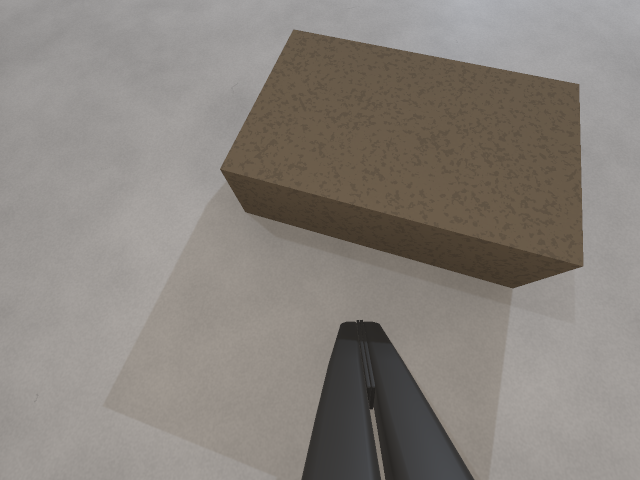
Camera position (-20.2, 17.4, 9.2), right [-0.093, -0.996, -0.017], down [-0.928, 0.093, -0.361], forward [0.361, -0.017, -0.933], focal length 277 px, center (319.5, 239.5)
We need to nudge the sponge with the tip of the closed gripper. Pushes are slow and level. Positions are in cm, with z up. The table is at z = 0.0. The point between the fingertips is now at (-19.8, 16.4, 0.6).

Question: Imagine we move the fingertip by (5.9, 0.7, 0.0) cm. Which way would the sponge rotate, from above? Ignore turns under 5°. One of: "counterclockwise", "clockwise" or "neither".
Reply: clockwise
